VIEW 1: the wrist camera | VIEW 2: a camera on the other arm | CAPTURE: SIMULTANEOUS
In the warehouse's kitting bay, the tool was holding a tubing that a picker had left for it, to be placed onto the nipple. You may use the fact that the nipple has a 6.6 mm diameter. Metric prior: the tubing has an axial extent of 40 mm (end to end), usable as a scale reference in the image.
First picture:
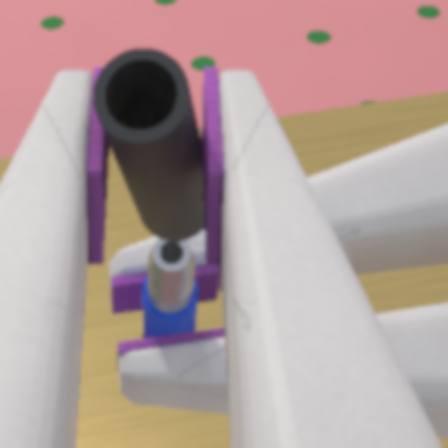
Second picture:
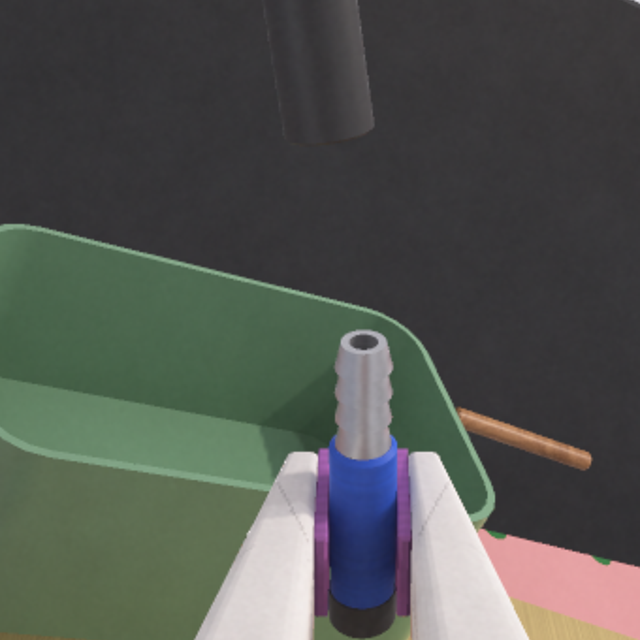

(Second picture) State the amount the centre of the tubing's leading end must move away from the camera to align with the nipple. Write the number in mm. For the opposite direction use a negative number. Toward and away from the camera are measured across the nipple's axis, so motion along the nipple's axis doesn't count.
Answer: 0
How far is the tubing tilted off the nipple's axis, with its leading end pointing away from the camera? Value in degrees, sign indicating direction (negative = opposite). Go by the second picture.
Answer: -7.0
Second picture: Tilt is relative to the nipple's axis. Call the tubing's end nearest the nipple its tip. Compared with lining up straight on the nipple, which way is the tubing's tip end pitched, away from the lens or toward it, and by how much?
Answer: Toward the lens, 7.0°
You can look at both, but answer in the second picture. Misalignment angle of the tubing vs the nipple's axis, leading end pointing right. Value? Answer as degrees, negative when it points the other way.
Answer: 7.9
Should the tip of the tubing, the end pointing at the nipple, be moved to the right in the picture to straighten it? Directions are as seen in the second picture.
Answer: No
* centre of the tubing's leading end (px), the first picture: (176, 202)
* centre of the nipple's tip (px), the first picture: (171, 252)
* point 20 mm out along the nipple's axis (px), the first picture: (173, 190)
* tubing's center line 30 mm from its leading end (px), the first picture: (151, 125)
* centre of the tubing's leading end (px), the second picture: (329, 133)
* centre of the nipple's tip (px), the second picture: (363, 341)
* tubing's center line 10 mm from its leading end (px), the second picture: (315, 38)
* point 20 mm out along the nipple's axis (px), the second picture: (364, 178)
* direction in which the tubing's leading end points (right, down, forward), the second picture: [0.13, 0.95, 0.29]
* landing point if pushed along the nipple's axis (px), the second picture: (331, 340)
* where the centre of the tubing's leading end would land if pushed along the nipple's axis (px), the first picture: (173, 279)
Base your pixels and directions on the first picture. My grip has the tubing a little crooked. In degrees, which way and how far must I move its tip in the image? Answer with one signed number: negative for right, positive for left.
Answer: 5.4°
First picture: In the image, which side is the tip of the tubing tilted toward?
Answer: Right
